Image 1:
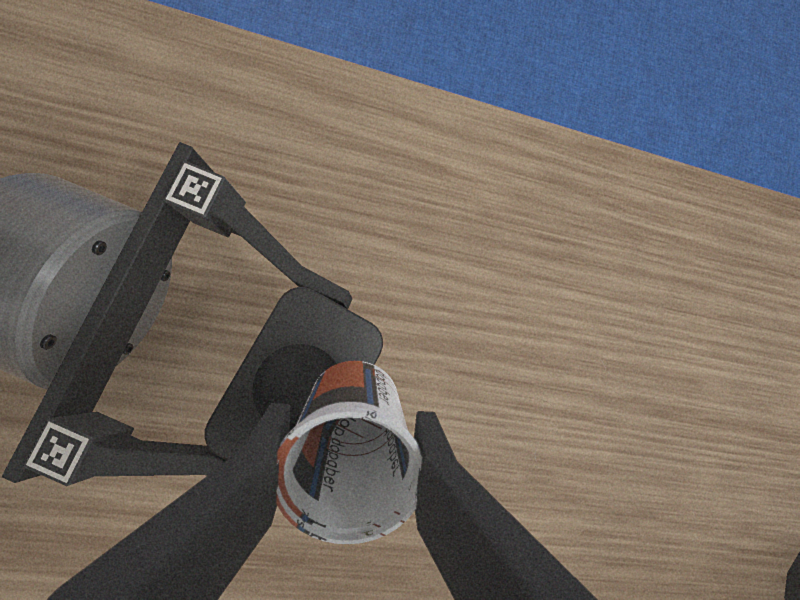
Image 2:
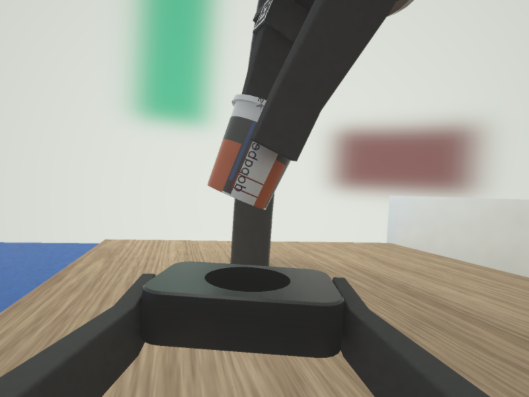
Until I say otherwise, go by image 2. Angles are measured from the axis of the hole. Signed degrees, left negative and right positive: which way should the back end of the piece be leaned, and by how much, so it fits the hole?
-20°
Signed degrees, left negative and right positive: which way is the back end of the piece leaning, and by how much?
+20°
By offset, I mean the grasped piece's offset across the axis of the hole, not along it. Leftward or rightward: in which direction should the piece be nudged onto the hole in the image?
Rightward
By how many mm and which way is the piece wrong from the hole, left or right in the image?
6.1 mm left
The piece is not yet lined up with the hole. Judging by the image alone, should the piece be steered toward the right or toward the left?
Toward the right
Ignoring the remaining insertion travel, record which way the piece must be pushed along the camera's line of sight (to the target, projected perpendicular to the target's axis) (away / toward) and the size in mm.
Toward, 14.8 mm
